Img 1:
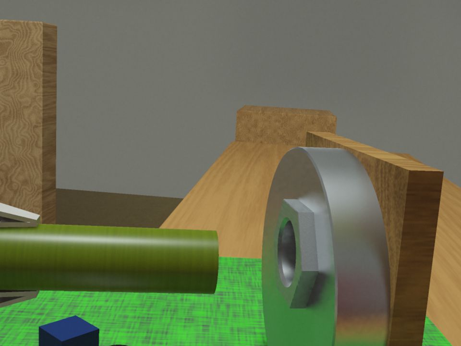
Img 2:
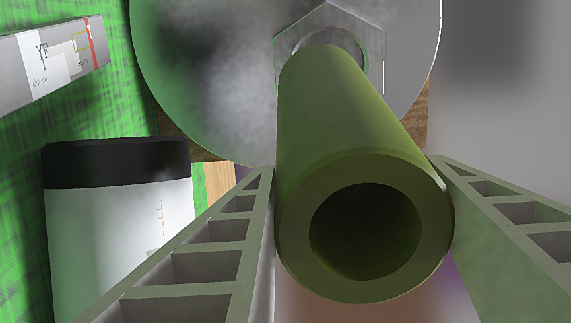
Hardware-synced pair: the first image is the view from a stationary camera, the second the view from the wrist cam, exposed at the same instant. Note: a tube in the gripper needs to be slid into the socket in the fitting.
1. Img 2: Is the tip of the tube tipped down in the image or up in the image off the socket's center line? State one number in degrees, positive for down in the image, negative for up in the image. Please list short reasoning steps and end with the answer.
Tip at [320, 86]
50 mm back along its center line: [330, 119]
If it were straight, that would be at [327, 123]
The difference has a component of 3.3 px up in the image
At about 2.7 px/mm, that's 3.3 / 2.7 = 1.2 mm
Its rear end leans asin(1.2 / 50) = 1° that way, so its tip points down in the image
Final answer: +1

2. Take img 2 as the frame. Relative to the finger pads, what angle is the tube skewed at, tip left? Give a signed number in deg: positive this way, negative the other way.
+1

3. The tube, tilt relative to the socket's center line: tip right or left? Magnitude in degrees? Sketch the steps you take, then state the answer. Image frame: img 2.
Tip at [320, 86]
50 mm back along its center line: [330, 119]
If it were straight, that would be at [327, 123]
The difference has a component of 2.4 px right
At about 2.84 px/mm, that's 2.4 / 2.84 = 0.8 mm
Its rear end leans asin(0.8 / 50) = 1° that way, so its tip points left
Final answer: Left, 1°
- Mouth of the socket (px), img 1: [286, 252]
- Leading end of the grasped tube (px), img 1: [214, 262]
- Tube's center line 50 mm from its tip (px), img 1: [129, 259]
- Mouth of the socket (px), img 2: [329, 67]
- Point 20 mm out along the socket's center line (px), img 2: [332, 76]
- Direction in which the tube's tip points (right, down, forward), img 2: [-0.01, -0.38, 0.93]
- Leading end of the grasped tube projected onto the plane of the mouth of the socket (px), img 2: [315, 64]
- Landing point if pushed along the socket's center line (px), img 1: [284, 262]
